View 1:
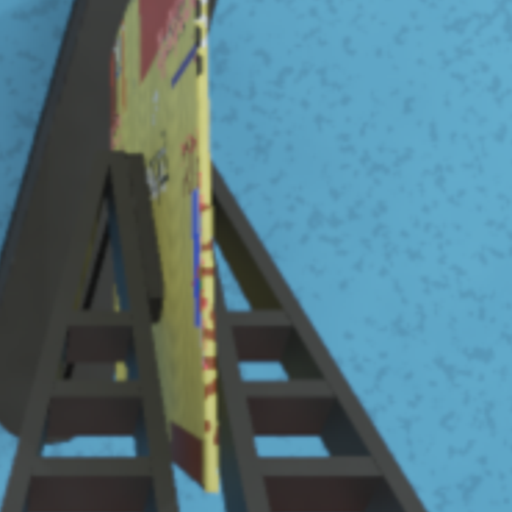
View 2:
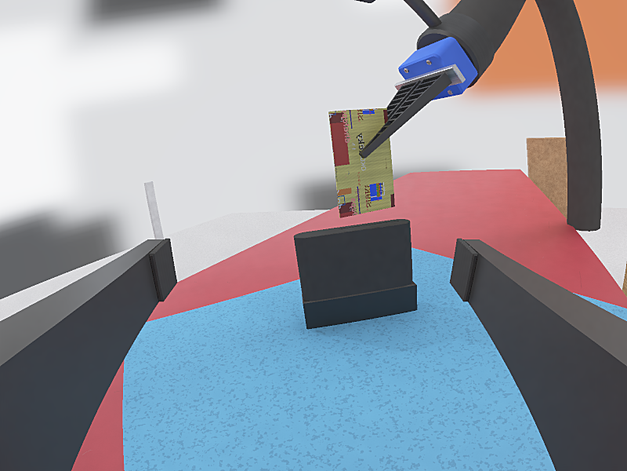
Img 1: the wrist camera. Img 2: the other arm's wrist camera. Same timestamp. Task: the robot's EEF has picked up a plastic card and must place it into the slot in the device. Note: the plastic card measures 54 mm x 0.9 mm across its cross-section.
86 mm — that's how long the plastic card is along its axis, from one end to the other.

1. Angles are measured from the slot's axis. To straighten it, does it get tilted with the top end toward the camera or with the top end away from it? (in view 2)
Top away
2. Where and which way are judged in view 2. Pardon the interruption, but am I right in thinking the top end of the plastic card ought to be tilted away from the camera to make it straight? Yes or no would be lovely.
Yes
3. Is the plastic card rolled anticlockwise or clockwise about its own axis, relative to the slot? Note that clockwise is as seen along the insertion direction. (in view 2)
anticlockwise
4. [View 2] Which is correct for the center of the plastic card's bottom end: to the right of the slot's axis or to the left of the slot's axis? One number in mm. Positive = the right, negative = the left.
0
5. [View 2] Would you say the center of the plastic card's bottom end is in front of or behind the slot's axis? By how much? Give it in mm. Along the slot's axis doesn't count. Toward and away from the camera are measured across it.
0 mm
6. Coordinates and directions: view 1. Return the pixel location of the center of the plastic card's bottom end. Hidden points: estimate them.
(116, 230)
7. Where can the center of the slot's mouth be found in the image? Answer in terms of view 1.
(106, 235)
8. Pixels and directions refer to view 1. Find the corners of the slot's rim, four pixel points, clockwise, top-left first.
(146, 80), (153, 82), (66, 395), (58, 393)
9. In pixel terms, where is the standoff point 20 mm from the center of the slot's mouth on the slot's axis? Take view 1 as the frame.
(123, 226)
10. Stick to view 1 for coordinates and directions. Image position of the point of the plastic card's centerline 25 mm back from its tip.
(132, 216)
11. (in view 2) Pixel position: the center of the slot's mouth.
(369, 224)
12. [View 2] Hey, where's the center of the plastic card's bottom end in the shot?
(368, 212)
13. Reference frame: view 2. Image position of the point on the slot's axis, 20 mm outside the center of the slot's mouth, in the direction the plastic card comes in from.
(367, 201)
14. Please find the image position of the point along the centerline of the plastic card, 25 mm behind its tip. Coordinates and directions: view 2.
(366, 182)
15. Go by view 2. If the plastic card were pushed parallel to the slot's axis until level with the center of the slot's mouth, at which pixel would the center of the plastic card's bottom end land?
(369, 224)
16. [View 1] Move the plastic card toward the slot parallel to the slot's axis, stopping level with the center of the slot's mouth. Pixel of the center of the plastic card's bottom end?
(107, 235)
